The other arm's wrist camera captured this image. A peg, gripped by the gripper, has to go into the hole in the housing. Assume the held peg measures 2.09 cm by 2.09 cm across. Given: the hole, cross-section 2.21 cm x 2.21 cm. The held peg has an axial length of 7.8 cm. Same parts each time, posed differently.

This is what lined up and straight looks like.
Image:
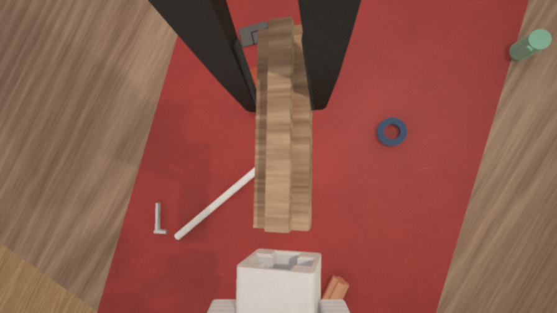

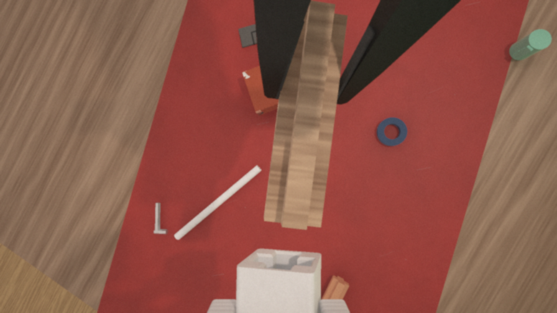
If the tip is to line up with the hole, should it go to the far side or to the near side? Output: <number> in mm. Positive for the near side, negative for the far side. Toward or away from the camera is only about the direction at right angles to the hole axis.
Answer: -2

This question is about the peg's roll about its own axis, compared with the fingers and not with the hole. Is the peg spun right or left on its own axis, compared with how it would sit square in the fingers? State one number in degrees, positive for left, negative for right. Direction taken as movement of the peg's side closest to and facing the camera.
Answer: 12

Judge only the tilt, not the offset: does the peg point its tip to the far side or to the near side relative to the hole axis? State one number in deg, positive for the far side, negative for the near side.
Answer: 4

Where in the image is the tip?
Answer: x=291, y=221

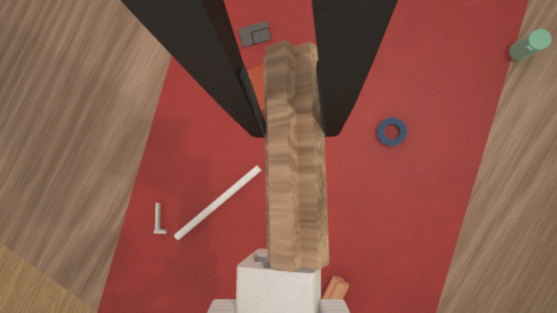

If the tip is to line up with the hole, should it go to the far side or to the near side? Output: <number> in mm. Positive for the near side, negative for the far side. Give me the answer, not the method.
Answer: -6

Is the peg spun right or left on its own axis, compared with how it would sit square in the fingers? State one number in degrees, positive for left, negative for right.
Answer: 23

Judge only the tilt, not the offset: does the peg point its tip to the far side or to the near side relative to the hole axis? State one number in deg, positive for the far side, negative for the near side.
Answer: -1

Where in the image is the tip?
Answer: x=297, y=262

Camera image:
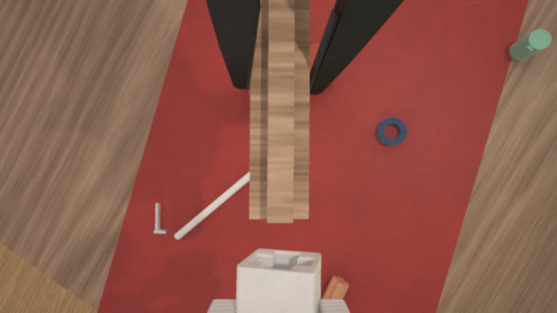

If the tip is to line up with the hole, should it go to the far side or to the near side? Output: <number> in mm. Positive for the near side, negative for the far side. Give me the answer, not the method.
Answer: -6

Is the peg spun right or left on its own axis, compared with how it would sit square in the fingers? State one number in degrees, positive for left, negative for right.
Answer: 8

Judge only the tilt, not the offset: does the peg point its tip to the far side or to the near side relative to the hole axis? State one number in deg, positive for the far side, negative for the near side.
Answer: 4

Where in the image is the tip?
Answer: x=278, y=216
